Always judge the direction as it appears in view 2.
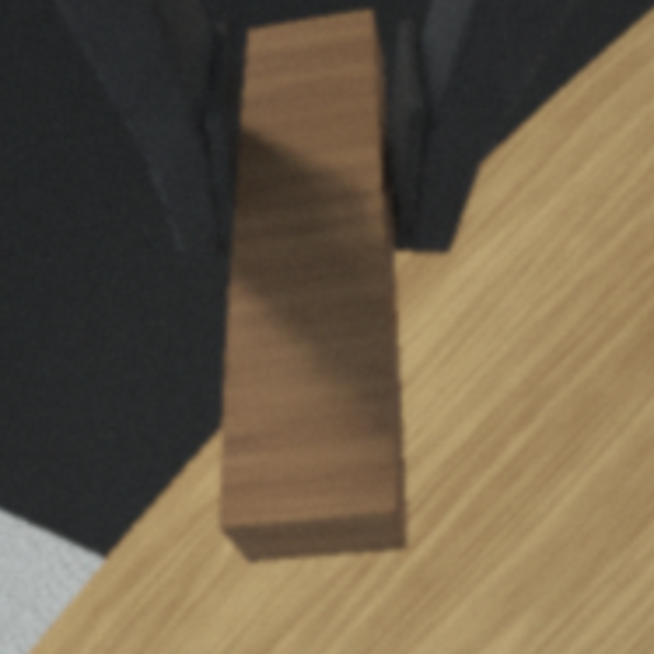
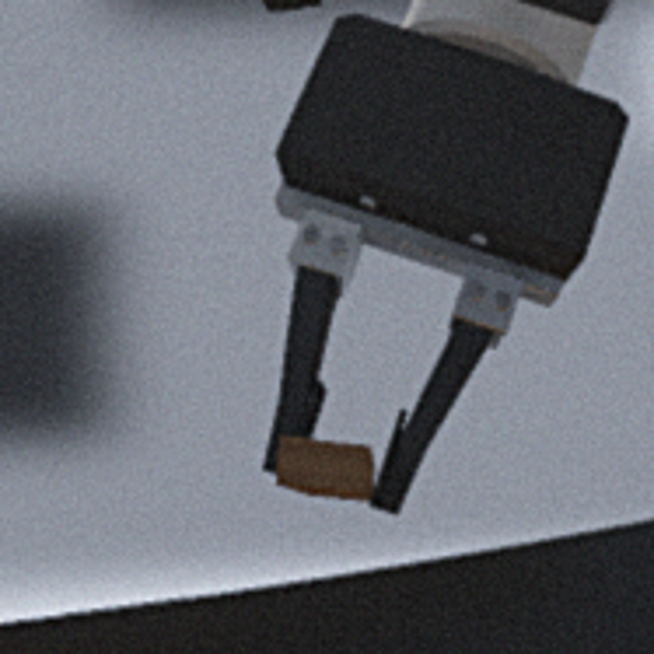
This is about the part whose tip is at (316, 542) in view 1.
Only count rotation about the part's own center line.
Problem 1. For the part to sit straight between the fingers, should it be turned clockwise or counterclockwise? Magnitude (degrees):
12.3 degrees clockwise
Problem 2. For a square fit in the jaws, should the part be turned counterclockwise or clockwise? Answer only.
clockwise
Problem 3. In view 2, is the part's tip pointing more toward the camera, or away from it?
toward
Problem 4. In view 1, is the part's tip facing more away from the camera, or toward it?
toward
